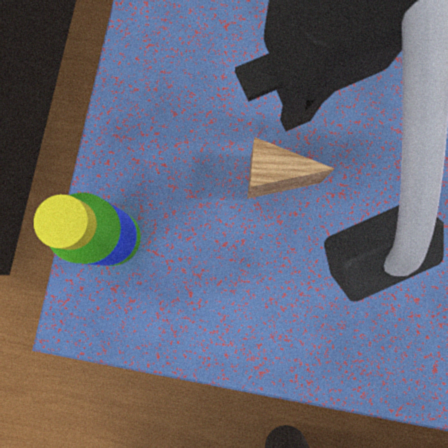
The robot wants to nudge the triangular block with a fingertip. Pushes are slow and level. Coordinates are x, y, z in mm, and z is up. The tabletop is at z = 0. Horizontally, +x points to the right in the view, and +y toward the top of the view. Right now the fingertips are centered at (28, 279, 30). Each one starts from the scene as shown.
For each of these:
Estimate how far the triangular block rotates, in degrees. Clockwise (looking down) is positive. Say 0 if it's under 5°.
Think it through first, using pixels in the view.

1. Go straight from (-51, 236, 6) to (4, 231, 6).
Center of mass: (275, 172)
Path: (186, 187) to (258, 193)
Looking along the push, its line passes 13 mm right of the center of mass.
Pushing on the right turns it counterclockwise.
Answer: -34

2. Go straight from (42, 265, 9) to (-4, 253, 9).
Center of mass: (275, 172)
Path: (309, 148) to (248, 164)
Looking along the push, its line passes 14 mm right of the center of mass.
Pushing on the right turns it counterclockwise.
Answer: -29
